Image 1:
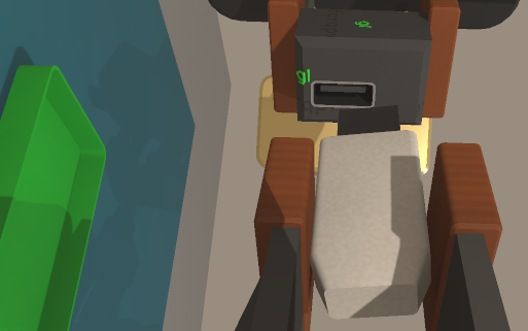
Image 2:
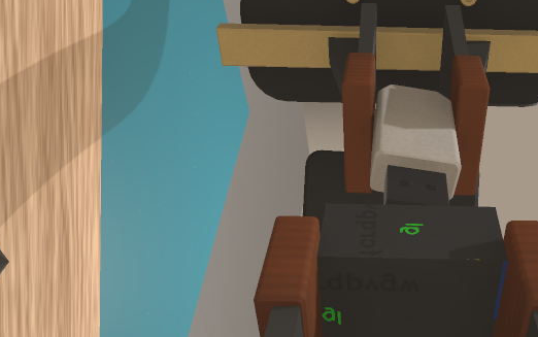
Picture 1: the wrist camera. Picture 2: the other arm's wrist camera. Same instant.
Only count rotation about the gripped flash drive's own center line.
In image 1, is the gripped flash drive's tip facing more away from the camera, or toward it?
Away
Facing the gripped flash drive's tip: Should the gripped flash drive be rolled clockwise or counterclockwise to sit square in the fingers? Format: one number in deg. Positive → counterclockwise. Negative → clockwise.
8
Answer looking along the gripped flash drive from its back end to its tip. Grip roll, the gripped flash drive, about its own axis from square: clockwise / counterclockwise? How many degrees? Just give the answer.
Counterclockwise, 8°
